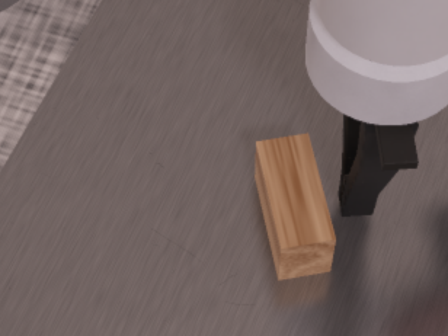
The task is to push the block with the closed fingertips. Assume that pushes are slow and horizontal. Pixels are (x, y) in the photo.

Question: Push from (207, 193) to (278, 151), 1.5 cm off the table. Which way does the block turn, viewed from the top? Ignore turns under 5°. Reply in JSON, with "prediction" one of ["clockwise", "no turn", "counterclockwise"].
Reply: {"prediction": "clockwise"}
